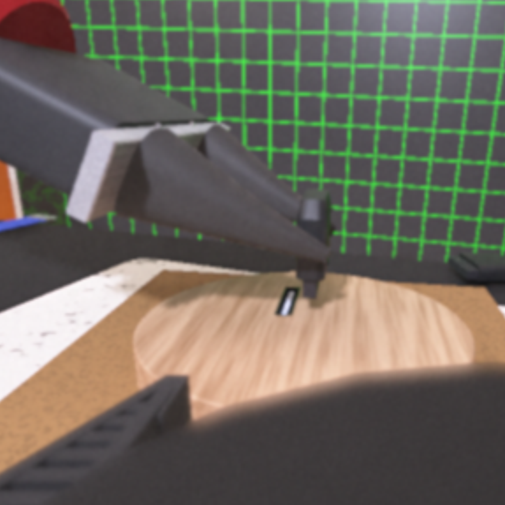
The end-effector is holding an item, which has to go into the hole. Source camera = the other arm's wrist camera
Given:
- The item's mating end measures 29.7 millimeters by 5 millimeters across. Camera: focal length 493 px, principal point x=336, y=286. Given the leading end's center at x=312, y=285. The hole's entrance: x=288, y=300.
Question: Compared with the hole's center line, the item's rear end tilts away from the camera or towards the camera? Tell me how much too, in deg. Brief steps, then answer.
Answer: If it were straight, the item would be seen about 71° from end-on
It's seen about 71° from end-on
Its rear end leans 71 - 71 = 0°
Final answer: 0 deg

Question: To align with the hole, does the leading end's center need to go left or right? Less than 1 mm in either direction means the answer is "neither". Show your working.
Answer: Leading end at x=312, y=285, hole at x=288, y=300
Gap along the axis ≈ 6.5 mm
Pushed straight in, it lands at x=312, y=301
Its miss has a component of 23.9 px right
Scale that way ≈ 2.56 px/mm
Offset = 23.9 / 2.56 = 9.3 mm
Final answer: Left

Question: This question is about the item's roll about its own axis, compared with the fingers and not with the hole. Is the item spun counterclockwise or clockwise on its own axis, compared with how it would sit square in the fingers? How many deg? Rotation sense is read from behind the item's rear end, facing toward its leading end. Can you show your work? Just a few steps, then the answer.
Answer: Across its leading end, its midline runs from x=306, y=284 to x=319, y=285
Square in the fingers, that would run from x=306, y=284 to x=319, y=285
So it's rolled about 0°
Final answer: 0 deg
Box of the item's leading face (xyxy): [302, 273, 321, 299]
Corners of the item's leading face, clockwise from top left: x=309, y=273, x=321, y=273, x=316, y=299, x=302, y=298
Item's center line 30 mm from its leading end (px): x=315, y=208
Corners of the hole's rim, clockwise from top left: x=286, y=286, x=299, y=287, x=290, y=315, x=275, y=314
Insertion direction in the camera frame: [-0.05, 0.94, 0.33]
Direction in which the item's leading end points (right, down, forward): [-0.05, 0.94, 0.33]
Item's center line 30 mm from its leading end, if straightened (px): x=315, y=208
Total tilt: 0 deg
